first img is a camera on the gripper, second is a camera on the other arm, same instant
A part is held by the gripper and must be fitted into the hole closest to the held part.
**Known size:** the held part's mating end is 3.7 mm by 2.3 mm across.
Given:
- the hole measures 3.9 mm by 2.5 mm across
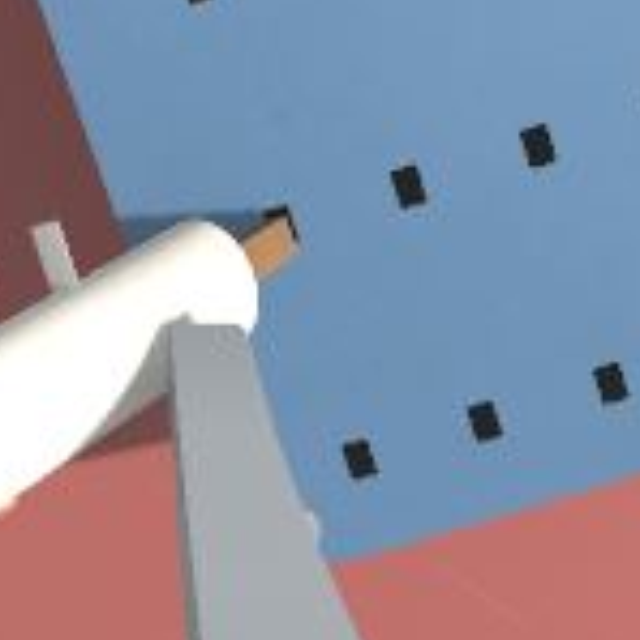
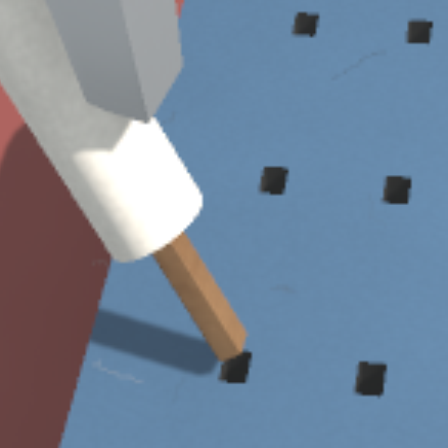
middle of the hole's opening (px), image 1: [280, 227]
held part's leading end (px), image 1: [281, 237]
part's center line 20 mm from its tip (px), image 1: [169, 307]
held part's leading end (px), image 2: [233, 347]
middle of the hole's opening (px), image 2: [235, 366]
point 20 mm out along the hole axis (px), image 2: [227, 200]
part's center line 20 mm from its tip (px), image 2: [117, 162]
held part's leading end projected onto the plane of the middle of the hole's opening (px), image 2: [234, 365]
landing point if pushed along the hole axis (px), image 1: [279, 226]

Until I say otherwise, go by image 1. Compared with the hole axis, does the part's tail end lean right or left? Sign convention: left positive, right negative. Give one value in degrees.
31

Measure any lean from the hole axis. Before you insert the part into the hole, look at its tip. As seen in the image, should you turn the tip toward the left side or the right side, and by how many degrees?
The left side, 31 degrees

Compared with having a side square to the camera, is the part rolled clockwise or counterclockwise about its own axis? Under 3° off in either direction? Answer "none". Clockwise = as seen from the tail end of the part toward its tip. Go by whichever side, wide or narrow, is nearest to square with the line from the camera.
clockwise

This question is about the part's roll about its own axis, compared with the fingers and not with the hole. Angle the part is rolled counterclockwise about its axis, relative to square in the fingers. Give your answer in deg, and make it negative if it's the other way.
23

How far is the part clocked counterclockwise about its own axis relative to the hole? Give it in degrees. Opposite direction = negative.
5

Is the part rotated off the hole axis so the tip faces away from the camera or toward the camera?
away

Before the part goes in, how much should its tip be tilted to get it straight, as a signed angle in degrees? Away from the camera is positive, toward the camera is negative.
-14°
